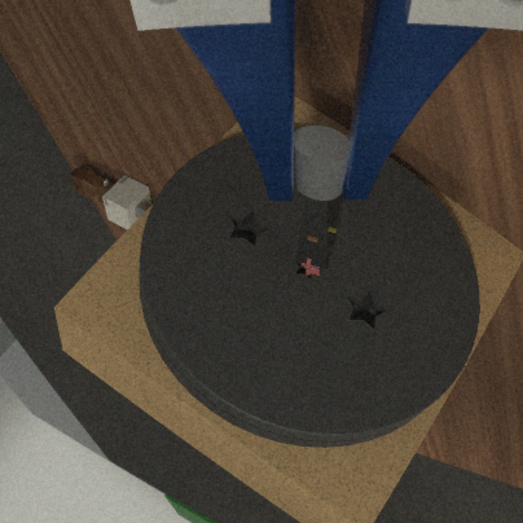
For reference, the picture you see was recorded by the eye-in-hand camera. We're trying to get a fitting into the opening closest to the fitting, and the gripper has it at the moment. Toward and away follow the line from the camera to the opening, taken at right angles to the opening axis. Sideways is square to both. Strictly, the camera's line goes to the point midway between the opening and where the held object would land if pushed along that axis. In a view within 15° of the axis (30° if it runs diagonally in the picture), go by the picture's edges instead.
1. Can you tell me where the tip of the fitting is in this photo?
(312, 268)

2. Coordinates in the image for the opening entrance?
(306, 267)

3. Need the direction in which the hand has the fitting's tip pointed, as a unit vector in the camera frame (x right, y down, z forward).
[0.01, 0.27, 0.96]

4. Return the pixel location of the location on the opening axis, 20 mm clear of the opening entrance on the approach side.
(326, 226)

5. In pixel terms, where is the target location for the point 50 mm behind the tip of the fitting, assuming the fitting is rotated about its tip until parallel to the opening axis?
(374, 144)

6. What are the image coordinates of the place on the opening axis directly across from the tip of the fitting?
(308, 261)

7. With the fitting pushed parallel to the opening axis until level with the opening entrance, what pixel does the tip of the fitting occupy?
(309, 274)

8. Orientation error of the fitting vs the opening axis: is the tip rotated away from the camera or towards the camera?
Away

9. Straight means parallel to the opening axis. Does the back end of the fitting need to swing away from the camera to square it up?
Yes

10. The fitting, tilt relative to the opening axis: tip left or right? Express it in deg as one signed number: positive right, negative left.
9

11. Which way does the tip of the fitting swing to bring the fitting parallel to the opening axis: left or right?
Left

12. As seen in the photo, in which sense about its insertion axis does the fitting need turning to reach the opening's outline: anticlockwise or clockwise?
clockwise

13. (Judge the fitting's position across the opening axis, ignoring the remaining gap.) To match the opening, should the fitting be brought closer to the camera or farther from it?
Farther

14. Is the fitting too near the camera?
Yes
